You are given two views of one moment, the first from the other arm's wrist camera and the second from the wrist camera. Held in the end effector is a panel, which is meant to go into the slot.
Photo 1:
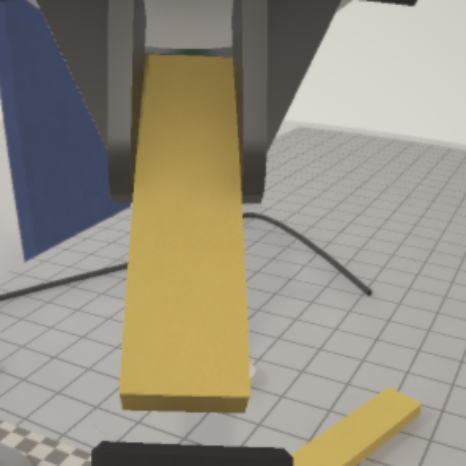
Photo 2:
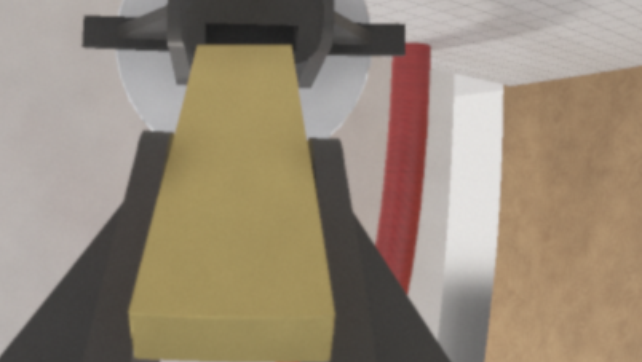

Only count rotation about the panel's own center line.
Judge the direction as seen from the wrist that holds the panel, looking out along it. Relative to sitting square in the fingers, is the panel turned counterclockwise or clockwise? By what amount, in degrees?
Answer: counterclockwise, 2.4°

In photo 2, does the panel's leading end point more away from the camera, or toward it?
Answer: away

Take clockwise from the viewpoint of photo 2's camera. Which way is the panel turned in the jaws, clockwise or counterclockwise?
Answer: counterclockwise
